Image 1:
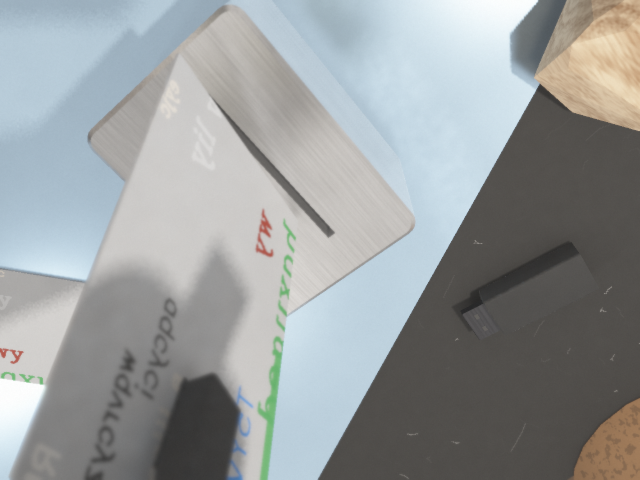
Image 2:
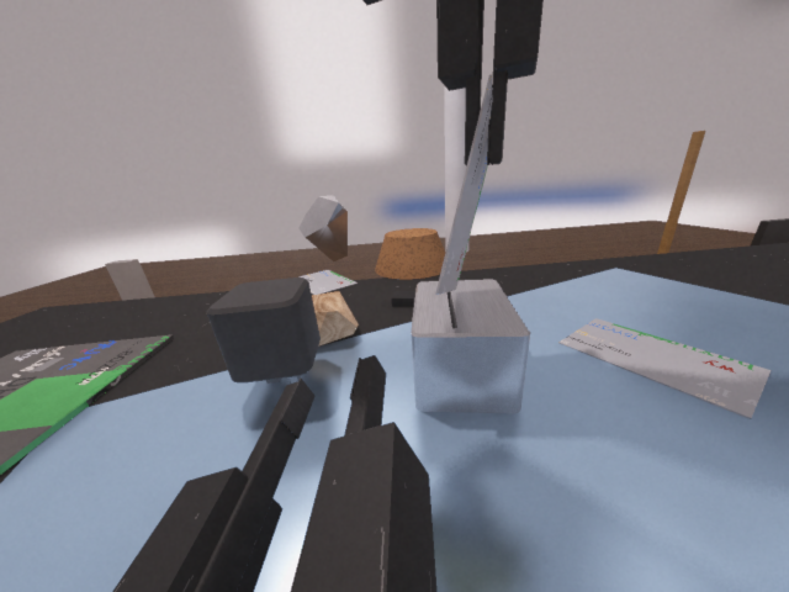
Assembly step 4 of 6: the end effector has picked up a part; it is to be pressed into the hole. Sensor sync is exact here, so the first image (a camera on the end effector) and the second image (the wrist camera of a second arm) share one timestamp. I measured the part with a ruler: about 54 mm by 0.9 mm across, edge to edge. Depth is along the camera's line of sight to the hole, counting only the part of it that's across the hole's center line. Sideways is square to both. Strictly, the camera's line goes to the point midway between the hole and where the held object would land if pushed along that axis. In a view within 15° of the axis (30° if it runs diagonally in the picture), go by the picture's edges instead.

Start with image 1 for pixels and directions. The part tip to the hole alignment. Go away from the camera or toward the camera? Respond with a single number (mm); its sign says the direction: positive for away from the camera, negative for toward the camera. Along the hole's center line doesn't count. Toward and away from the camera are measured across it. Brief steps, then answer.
Image 1: tip at [244, 147], hole at [263, 160]
Image 2: tip at [447, 291], hole at [450, 304]
Let g be the gap along the axis, d the offset away from image 1's camera, and s the offset to the right in image 1
s ≈ -5.2 mm
In image 1 it looks -1.5 mm out along the axis: 0.36 g + 0.93 d + 0.04 s = -1.5
In image 2 it looks 6.4 mm out along the axis: 0.92 g + 0.22 d + 0.34 s = 6.4
Solving: g = 10.2 mm, d = -5.3 mm
So: +5.3
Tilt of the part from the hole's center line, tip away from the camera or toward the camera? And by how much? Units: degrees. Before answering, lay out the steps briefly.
Tip at [244, 147]
50 mm back along its center line: [204, 328]
If it were straight, that would be at [201, 249]
The difference has a component of 84.8 px away from the camera
At about 4.86 px/mm, that's 84.8 / 4.86 = 17.4 mm
Its tail end leans asin(17.4 / 50) = 20° that way, so its tip points toward the camera
So: toward, 20°
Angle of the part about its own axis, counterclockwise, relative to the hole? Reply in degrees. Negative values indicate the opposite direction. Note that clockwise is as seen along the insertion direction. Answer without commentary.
-16
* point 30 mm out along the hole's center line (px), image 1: [247, 209]
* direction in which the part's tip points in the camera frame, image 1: [0.06, -0.75, 0.65]
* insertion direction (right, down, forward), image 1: [0.03, -0.47, 0.88]
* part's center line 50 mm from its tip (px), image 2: [472, 192]
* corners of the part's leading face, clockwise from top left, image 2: [436, 294], [454, 289], [455, 290], [438, 294]
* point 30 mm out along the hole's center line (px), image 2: [450, 250]
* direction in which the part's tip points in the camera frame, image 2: [-0.22, 0.96, 0.16]
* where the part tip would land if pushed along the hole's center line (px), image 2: [447, 309]
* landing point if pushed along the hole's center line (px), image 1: [250, 133]
